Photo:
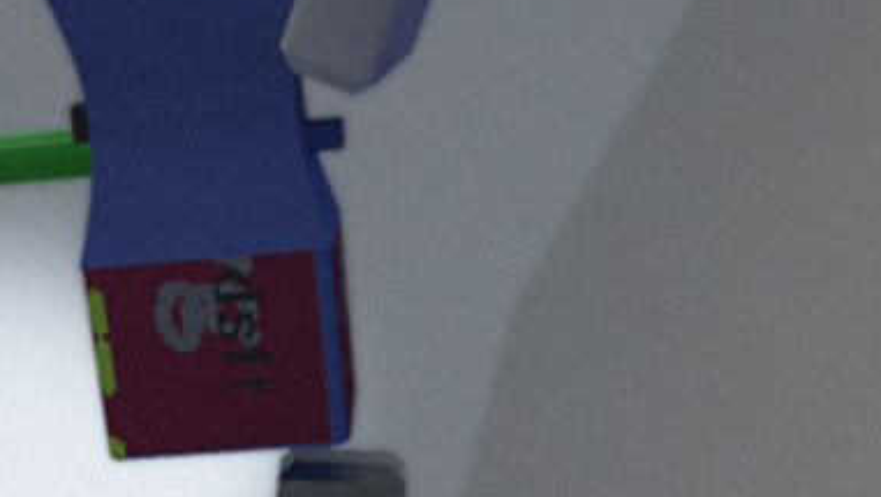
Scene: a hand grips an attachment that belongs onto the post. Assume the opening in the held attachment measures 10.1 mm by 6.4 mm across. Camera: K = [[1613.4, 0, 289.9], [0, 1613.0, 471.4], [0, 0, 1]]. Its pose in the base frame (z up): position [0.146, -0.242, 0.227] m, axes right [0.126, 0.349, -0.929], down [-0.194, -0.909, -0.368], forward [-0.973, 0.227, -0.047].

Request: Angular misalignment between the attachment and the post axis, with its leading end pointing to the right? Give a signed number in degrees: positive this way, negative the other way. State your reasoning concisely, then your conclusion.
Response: Leading end at [238, 425]
20 mm back along its center line: [206, 152]
If it were straight, that would be at [244, 151]
The difference has a component of 37.9 px to the left
At about 14.36 px/mm, that's 37.9 / 14.36 = 2.6 mm
Its back end leans asin(2.6 / 20) = 7° that way, so its leading end points to the right
Answer: +7

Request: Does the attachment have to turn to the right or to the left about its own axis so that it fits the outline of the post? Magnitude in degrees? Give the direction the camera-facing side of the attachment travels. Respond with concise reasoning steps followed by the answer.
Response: Across its leading end, its midline runs from [122, 433] to [354, 416]
Matched to the post, that would run from [122, 434] to [355, 415]
So it's rolled about 2° to the left
Answer: Right, 2°

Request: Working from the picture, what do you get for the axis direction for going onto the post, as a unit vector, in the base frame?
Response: [-0.50, -0.80, -0.33]

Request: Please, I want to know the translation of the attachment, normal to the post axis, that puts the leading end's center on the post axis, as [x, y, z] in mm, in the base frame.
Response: [1.8, 1.9, -7.4]

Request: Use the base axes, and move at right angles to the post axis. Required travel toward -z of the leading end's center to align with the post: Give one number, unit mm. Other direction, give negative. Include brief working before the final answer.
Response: Move to the right ≈ 7.8 mm, along [0.12, 0.32, -0.94]
Move away from the viewer ≈ -1.1 mm, along [-0.86, 0.51, 0.07]
z: 7.8 × -0.94 + -1.1 × 0.07 = -7.4 mm
Answer: +7.4

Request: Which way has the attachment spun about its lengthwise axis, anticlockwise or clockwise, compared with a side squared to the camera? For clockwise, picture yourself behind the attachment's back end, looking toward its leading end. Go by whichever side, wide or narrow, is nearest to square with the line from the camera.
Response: Clockwise

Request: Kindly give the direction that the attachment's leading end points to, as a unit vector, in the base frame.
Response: [-0.49, -0.74, -0.45]

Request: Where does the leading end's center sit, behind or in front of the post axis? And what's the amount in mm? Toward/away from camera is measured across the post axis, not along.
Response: Behind, 1.1 mm

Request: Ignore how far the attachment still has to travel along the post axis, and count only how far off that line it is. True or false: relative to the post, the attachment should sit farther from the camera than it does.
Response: False
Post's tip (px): [342, 455]
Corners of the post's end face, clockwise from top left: [295, 446], [390, 450], [391, 464], [293, 460]
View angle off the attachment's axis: 72°
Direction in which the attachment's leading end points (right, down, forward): [0.10, 0.94, 0.33]
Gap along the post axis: 1.7 mm
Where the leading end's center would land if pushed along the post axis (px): [237, 447]
